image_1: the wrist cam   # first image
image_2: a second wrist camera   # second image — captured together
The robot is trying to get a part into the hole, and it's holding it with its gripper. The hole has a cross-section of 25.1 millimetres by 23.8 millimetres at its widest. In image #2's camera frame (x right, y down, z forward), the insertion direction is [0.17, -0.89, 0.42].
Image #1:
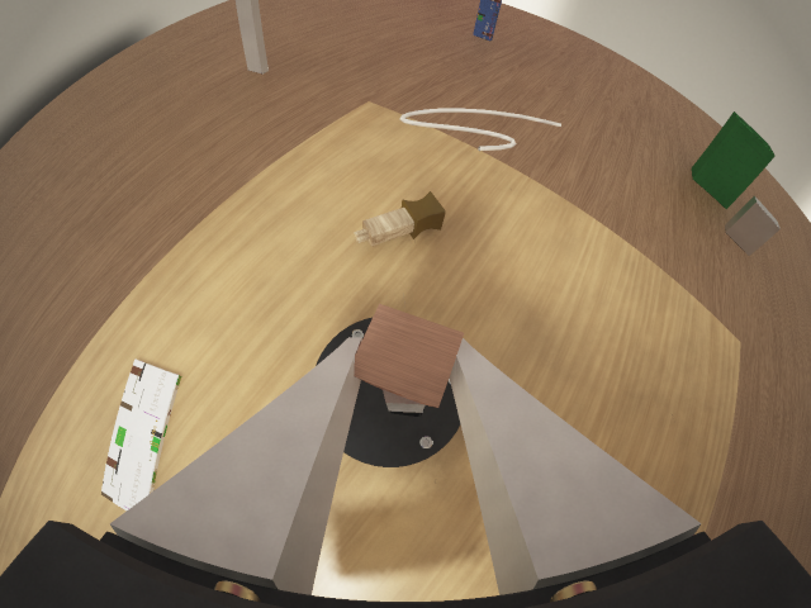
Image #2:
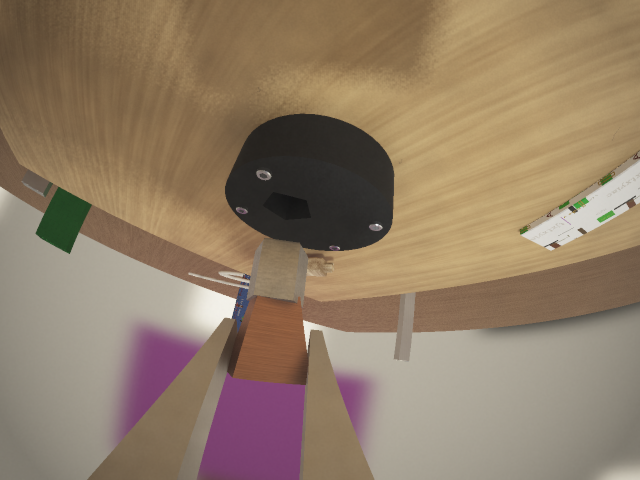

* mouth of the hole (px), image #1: (408,395)
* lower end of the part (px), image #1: (406,390)
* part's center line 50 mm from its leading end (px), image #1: (407,358)
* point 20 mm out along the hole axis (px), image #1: (412,387)
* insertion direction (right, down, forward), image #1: [-0.08, 0.45, 0.89]
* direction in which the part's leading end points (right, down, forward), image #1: [0.00, 0.45, 0.89]
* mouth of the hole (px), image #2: (287,207)
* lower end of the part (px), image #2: (282,249)
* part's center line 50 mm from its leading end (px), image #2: (266,365)
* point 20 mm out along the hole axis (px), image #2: (277,245)
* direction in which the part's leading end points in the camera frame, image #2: [0.09, -0.91, 0.41]
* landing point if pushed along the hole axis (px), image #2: (293,206)
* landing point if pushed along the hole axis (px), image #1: (402,399)

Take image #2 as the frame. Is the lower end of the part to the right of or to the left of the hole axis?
right

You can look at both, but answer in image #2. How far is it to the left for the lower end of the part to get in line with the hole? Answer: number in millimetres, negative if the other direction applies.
2.5

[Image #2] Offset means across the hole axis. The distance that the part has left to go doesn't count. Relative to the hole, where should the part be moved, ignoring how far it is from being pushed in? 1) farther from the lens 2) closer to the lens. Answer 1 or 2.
1

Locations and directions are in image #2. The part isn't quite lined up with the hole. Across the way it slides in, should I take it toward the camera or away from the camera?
away

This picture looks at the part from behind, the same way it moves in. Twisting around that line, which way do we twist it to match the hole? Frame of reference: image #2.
Clockwise.

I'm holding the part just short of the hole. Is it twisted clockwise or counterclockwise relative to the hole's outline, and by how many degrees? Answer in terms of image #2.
Counterclockwise, 4 degrees.

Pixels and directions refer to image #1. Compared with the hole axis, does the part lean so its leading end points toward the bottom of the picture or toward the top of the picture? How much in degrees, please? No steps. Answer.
0 degrees
